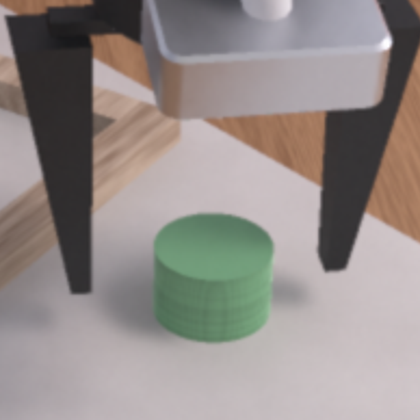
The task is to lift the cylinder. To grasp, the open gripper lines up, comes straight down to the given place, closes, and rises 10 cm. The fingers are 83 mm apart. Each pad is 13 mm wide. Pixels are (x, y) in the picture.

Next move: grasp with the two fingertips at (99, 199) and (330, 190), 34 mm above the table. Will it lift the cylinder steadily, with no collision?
No.
